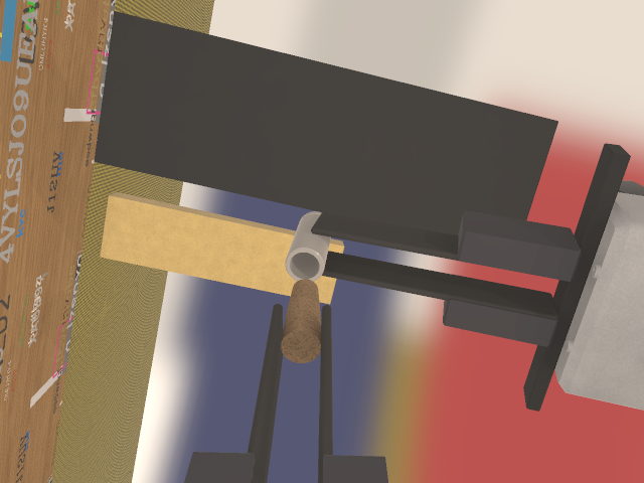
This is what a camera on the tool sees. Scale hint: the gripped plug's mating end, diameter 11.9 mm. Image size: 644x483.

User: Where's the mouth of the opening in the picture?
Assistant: x=304, y=265

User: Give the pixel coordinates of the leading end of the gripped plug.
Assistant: x=305, y=290

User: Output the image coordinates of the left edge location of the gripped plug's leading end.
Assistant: x=292, y=287

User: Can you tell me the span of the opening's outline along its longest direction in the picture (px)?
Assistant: 30

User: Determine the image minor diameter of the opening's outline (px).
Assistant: 26

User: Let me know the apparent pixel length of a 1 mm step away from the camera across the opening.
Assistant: 2.2

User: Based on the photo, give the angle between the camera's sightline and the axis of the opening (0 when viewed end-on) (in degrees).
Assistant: 29

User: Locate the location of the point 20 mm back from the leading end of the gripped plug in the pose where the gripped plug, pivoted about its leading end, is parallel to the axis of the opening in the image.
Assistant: x=297, y=320

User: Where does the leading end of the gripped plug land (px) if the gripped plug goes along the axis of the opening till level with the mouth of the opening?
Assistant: x=311, y=267

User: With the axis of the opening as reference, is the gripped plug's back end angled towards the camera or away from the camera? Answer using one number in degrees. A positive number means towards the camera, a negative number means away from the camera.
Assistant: 1

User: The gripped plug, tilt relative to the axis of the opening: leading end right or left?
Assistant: Left

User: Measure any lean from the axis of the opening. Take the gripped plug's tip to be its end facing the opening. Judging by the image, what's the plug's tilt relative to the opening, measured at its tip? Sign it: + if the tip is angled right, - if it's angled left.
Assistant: -5°

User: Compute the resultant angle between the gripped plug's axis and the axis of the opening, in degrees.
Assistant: 5
